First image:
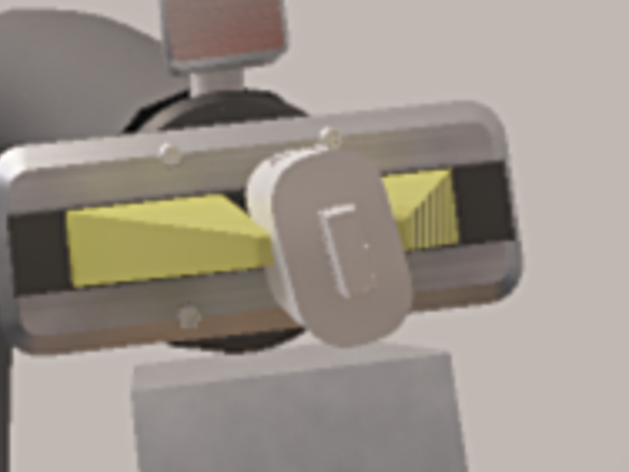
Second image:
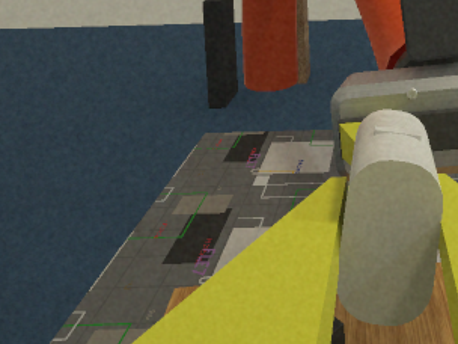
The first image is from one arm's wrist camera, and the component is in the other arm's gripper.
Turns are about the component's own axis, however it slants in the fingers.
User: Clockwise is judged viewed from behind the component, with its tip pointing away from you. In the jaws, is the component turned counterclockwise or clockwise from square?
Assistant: Clockwise

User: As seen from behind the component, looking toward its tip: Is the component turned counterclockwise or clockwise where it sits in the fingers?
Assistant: Clockwise

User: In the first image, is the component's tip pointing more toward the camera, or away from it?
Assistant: Toward
